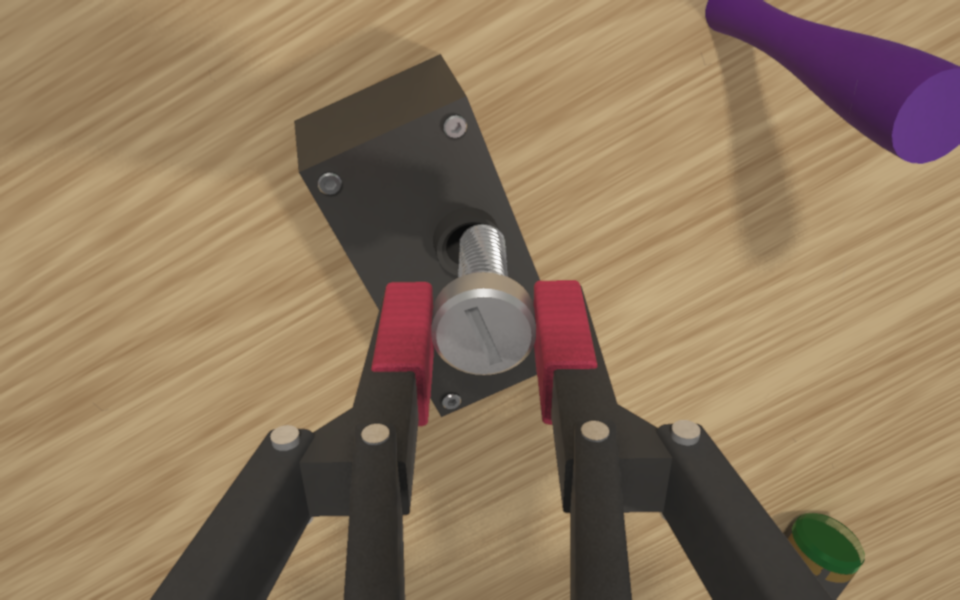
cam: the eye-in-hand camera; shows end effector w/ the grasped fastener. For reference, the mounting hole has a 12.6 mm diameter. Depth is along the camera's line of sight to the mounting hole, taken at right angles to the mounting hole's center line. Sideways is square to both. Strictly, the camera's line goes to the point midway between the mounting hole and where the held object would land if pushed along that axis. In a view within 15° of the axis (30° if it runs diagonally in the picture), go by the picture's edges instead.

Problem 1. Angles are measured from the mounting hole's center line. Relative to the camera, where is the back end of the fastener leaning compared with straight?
Toward the camera
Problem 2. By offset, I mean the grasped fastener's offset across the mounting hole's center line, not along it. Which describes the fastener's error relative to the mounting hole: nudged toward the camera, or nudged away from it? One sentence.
It's nudged toward the camera.
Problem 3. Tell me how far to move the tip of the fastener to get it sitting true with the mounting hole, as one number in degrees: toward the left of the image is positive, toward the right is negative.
11°
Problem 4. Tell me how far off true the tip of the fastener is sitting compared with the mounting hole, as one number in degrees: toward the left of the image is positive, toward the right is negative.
-11°
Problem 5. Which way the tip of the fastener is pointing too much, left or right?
It points too much to the right.
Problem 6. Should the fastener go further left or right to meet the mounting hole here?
left
